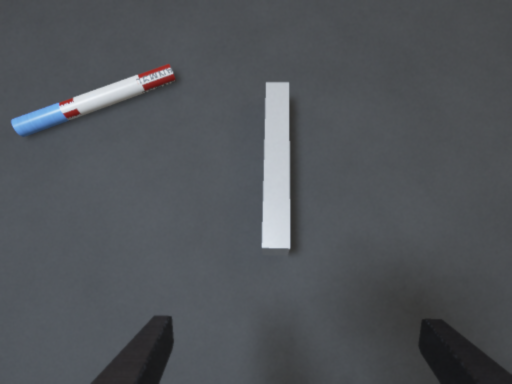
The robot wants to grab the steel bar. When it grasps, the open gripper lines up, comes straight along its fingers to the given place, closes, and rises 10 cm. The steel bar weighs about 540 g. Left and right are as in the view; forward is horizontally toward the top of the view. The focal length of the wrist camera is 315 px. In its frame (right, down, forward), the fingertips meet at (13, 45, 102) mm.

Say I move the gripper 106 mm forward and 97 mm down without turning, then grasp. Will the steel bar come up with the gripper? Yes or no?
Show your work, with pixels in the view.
Open fingertips: (222, 167) and (331, 167)
Their height above the table: 26 mm
Way in: clear.
The fingers overlap it by 6 mm from their tips.
Width at the pads: 18 mm
Once gripped, the pads press on it head-on.
Weight: about 540 g
Center of mass: (276, 164)
The pads can hold that.
Answer: Yes

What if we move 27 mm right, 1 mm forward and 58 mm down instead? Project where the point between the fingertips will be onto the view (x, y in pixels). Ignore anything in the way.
(339, 323)

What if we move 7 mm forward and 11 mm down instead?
(291, 307)

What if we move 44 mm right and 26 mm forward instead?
(418, 250)

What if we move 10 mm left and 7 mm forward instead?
(264, 307)
